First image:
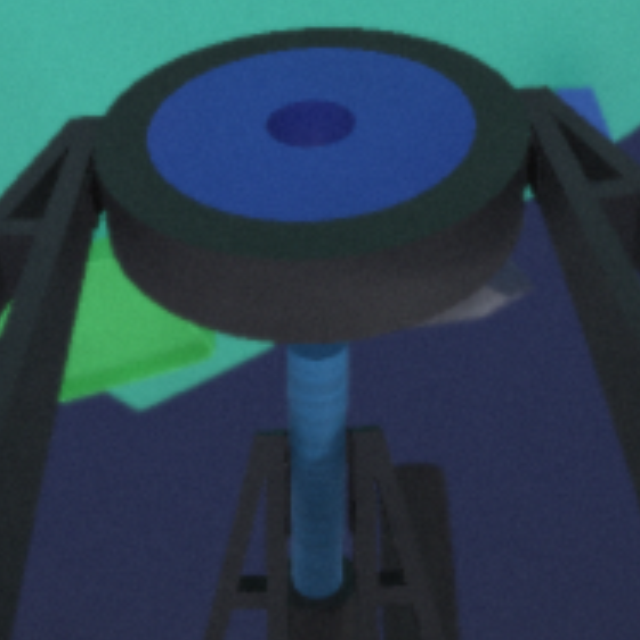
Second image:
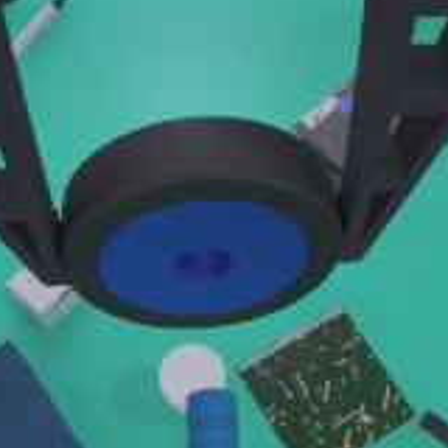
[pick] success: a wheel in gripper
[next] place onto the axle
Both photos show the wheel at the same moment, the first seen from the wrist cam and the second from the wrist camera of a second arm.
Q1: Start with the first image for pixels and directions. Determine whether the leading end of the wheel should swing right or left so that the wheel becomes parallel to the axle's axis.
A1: left

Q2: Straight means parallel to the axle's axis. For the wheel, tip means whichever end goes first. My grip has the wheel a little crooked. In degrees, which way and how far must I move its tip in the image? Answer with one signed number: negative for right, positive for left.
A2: 2°

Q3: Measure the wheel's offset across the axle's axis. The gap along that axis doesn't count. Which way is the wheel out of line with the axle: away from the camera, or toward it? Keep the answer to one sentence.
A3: It is out of line toward the camera.
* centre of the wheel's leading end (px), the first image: [315, 207]
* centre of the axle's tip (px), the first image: [317, 339]
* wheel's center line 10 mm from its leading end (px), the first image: [311, 139]
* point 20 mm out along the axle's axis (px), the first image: [316, 227]
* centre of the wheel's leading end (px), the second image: [203, 264]
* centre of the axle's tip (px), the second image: [211, 398]
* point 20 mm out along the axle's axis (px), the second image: [205, 293]
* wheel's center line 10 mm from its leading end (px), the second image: [199, 218]
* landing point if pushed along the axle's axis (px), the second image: [210, 393]
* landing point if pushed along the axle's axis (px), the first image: [317, 349]
